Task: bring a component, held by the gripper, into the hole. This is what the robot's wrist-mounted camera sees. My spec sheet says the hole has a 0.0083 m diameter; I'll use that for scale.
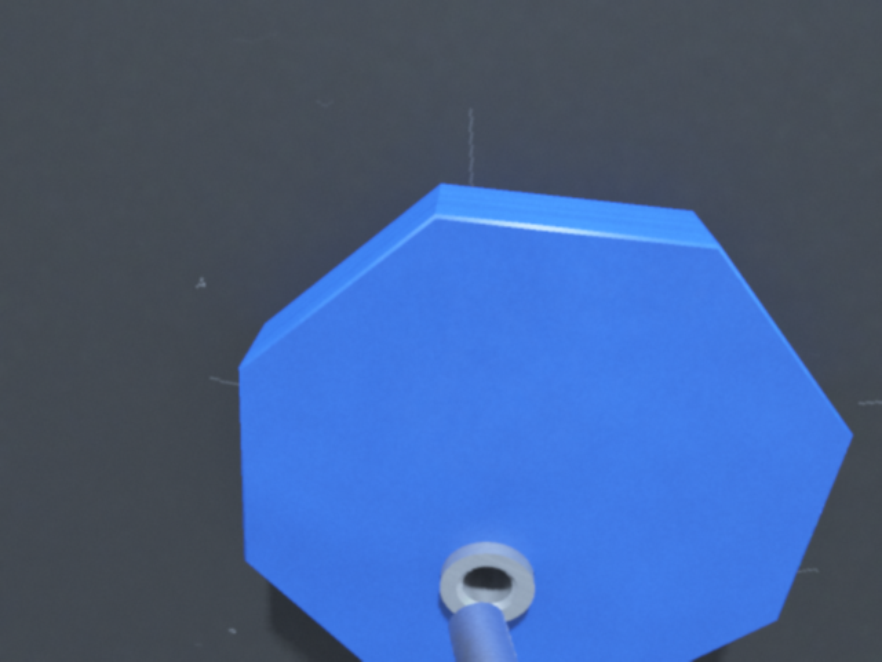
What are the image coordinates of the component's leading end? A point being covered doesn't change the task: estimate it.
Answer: (476, 623)
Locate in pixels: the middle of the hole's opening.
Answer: (487, 589)
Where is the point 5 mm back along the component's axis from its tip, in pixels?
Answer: (484, 653)
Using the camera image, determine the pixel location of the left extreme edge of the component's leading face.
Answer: (447, 627)
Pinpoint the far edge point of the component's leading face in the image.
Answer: (476, 644)
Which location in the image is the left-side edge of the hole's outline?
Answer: (461, 588)
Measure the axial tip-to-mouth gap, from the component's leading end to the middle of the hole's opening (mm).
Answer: 16
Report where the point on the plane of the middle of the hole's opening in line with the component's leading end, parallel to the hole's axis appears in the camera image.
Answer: (477, 545)
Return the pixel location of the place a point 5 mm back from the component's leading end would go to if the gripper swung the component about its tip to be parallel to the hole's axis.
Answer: (475, 653)
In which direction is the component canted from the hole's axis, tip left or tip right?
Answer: left
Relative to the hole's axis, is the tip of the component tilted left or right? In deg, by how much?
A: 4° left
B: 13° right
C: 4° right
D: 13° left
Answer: D
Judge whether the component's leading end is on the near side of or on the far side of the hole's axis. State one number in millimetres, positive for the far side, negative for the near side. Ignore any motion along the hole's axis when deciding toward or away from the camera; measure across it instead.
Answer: -9
